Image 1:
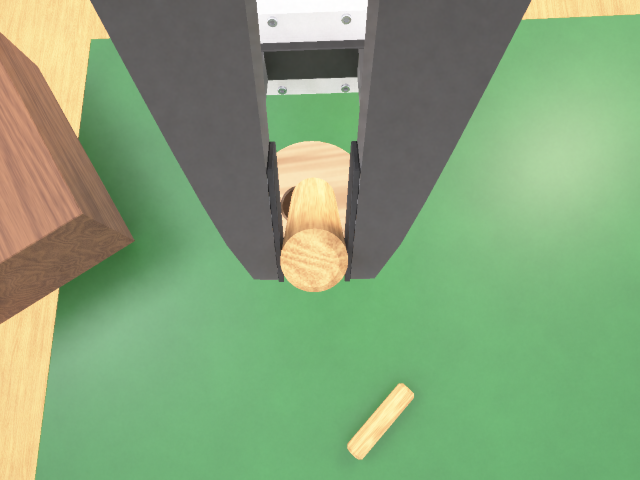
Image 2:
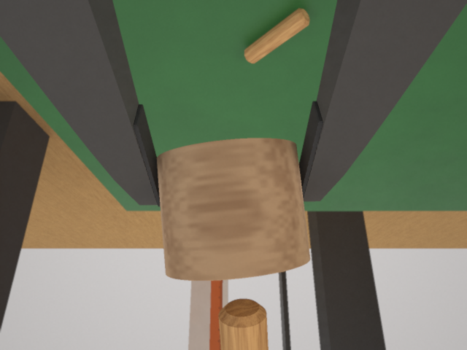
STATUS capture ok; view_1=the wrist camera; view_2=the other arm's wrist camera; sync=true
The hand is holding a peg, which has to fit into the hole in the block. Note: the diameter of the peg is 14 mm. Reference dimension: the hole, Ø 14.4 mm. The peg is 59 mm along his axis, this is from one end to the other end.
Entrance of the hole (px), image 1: [301, 205]
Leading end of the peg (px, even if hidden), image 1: [313, 197]
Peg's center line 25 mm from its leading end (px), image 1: [313, 218]
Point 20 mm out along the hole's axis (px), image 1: [301, 205]
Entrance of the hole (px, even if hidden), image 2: [224, 265]
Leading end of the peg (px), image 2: [242, 307]
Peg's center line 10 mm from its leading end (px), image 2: [244, 338]
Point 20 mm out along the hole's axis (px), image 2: [231, 334]
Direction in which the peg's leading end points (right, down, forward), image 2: [-0.06, -0.99, -0.14]
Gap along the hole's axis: 12.0 mm
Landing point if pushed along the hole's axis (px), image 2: [237, 265]
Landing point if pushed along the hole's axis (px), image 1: [312, 198]
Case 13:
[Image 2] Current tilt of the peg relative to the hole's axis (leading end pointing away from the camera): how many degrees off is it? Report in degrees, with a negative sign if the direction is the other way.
-14
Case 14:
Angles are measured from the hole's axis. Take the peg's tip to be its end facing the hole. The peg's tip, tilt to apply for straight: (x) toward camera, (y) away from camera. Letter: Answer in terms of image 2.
y
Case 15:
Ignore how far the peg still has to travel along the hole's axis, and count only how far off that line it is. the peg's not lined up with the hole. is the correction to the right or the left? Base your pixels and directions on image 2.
to the left
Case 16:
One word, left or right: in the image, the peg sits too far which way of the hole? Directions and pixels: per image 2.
right
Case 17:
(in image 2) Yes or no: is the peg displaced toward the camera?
Yes
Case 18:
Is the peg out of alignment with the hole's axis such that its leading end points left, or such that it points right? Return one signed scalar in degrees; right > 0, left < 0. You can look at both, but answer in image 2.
+2
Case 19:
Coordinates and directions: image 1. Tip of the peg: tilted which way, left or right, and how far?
2° to the right
